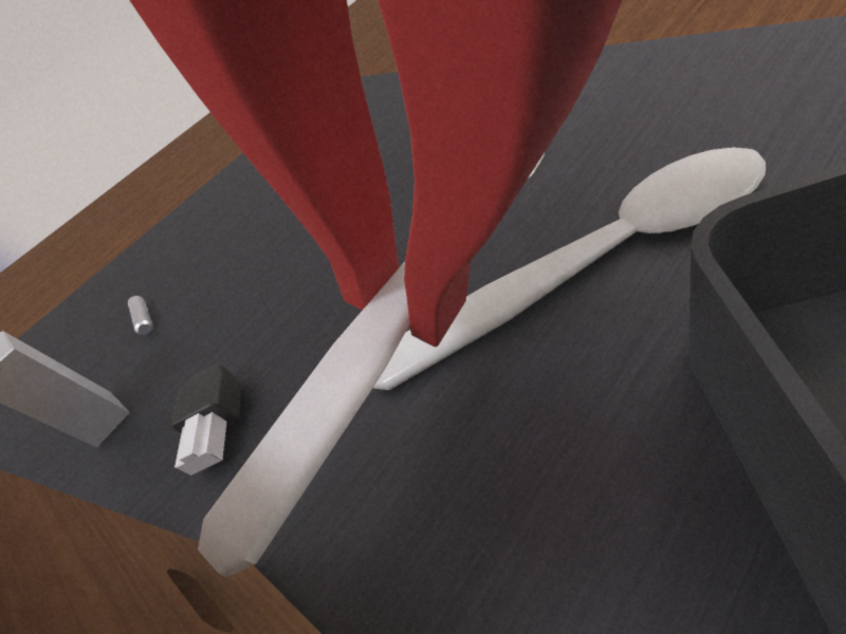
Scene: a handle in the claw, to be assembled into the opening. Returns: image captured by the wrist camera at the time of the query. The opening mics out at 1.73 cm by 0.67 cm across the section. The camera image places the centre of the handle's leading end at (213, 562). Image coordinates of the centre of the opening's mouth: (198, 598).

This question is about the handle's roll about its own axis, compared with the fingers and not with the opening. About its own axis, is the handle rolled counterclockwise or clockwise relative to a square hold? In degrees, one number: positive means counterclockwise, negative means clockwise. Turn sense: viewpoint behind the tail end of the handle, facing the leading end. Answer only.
-26.2
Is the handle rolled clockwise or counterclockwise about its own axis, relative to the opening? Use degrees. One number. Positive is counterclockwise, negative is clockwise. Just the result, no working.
-0.5
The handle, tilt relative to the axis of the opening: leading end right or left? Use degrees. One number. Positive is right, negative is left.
0.0
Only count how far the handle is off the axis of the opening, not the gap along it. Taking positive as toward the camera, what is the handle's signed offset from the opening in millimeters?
-3.3 mm
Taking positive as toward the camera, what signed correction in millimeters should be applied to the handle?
+3.3 mm
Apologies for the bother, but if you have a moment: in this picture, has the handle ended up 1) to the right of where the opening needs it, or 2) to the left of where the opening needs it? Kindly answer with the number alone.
2
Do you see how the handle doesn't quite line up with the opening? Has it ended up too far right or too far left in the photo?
It's ended up too far left.
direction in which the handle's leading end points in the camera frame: [-0.50, 0.76, -0.40]
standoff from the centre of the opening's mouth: 4.4 mm
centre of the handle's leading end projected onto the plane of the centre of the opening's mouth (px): (195, 588)
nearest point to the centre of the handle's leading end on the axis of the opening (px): (217, 571)
